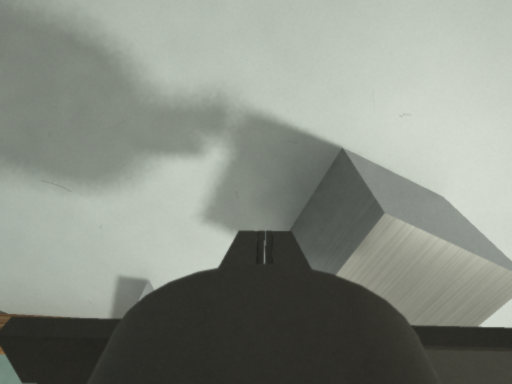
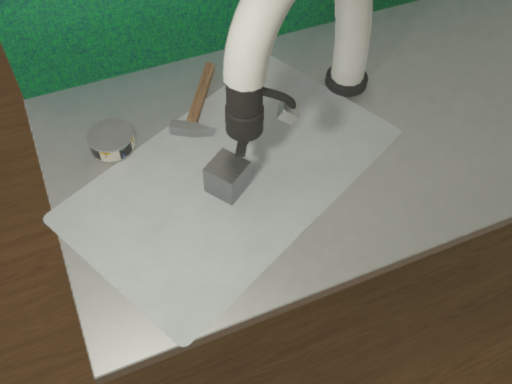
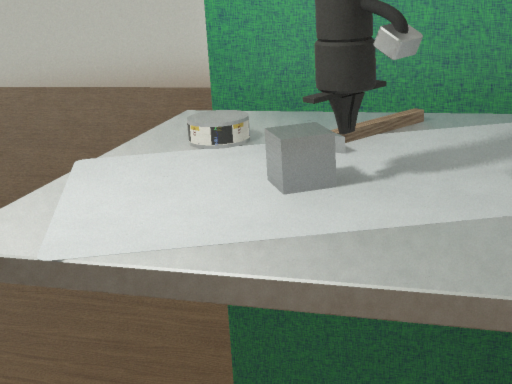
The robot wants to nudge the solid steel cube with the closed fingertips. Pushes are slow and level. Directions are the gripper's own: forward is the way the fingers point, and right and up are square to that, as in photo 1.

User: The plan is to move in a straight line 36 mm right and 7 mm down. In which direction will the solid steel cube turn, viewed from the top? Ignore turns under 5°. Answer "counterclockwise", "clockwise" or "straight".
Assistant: clockwise

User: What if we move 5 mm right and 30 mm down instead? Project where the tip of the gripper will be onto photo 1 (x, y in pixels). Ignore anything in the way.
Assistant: (276, 298)

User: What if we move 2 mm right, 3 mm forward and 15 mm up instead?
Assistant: (271, 198)

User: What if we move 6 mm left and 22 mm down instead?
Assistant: (248, 282)
